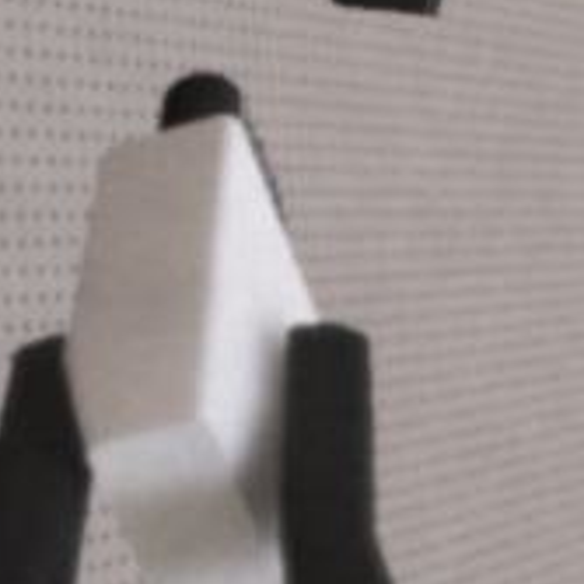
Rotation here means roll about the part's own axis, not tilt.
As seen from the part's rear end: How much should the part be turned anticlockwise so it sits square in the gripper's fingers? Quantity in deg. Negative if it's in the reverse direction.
-15

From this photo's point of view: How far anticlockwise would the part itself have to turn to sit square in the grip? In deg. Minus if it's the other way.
-15
